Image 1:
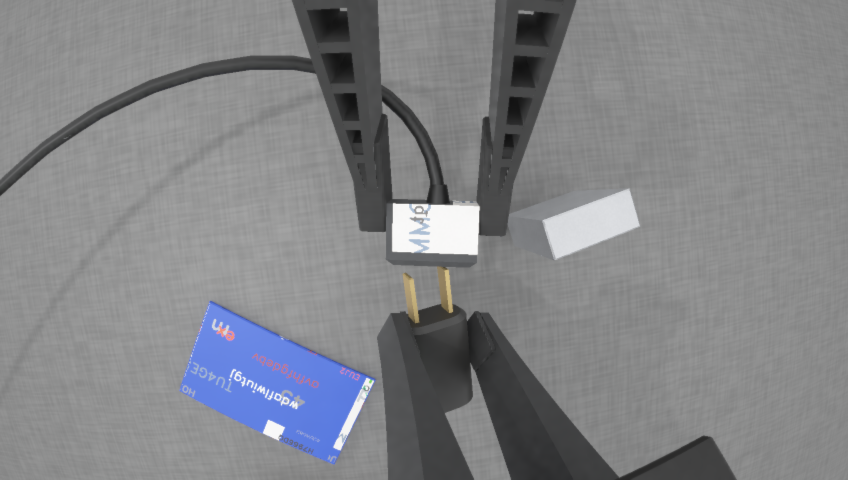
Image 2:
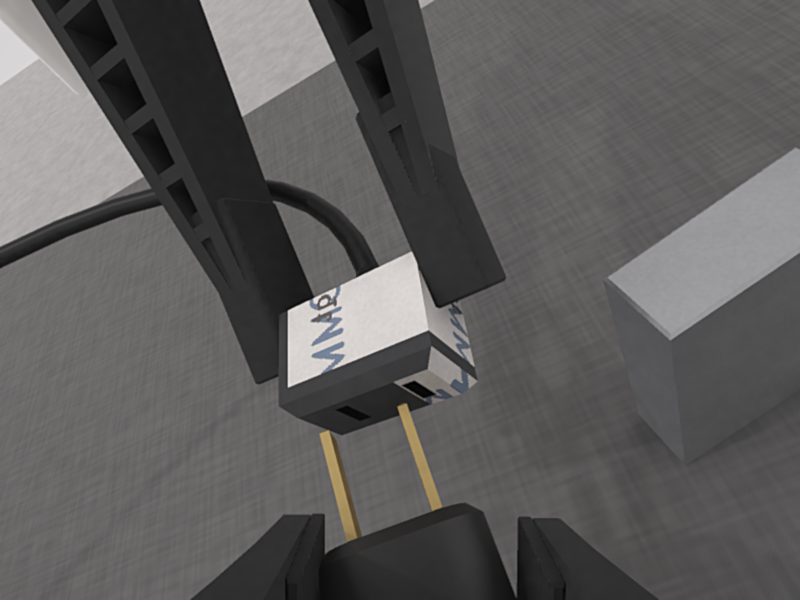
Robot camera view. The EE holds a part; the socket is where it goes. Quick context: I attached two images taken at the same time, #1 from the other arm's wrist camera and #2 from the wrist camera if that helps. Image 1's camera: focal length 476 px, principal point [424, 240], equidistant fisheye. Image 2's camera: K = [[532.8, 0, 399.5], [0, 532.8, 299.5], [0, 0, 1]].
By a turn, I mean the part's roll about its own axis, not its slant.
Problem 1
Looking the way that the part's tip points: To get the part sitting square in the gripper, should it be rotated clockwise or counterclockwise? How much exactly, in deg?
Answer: 4° clockwise
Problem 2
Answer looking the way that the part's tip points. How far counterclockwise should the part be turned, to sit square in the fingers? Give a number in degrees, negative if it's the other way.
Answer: -4
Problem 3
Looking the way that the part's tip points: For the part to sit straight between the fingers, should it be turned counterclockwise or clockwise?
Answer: clockwise
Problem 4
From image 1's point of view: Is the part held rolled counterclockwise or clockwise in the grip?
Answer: clockwise
